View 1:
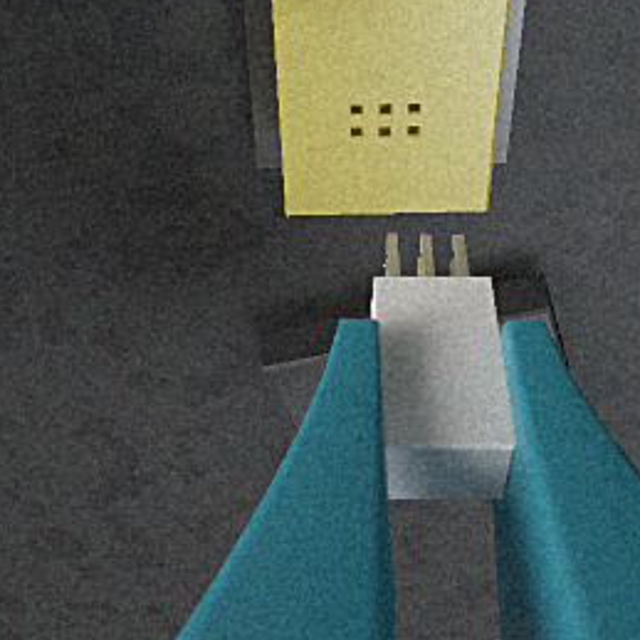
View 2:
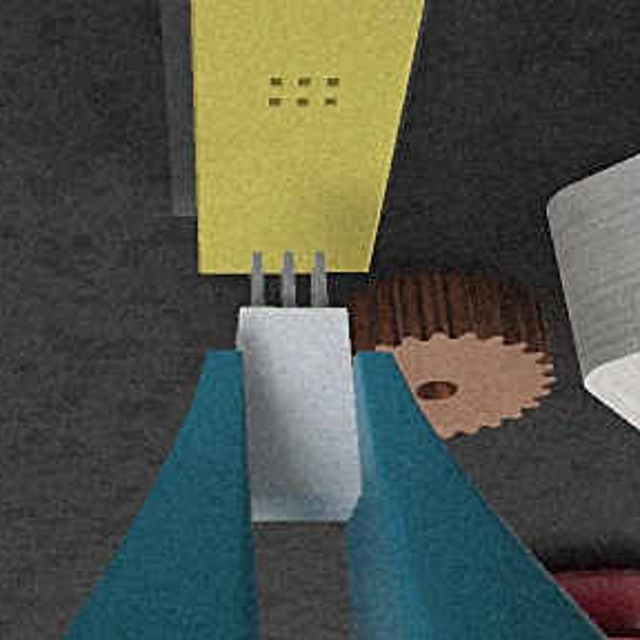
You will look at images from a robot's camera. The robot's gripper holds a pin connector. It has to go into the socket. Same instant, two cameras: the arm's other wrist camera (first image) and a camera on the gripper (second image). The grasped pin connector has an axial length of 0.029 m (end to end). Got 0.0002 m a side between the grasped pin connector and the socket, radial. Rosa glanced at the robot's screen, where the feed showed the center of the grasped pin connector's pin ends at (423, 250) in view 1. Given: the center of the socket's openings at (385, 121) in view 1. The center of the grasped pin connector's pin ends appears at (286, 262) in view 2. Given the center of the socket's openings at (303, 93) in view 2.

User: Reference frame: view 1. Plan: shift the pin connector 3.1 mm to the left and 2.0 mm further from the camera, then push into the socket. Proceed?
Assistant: Not yet. Swing the pin connector's back end 3° further from the camera, pivoting on its leading end. Turn it 2° anticlockwise, as seen from its back end. Then make that move, and push it straight in.
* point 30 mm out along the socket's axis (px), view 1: (399, 307)
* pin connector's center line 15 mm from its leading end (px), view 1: (434, 356)
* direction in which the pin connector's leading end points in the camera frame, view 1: [-0.01, -0.68, 0.73]
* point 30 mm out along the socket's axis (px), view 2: (316, 296)
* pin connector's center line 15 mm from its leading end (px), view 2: (292, 382)
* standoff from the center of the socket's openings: 23.9 mm
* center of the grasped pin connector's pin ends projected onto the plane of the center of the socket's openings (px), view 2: (279, 105)
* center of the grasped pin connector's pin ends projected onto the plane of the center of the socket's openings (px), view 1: (410, 106)
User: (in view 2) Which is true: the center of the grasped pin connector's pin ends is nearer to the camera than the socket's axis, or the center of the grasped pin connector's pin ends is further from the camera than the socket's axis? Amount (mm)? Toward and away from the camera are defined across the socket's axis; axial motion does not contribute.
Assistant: 2.0 mm further
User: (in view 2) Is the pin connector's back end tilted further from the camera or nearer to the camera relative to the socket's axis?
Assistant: further
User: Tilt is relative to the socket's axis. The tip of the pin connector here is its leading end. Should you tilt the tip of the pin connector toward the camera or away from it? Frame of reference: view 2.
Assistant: away
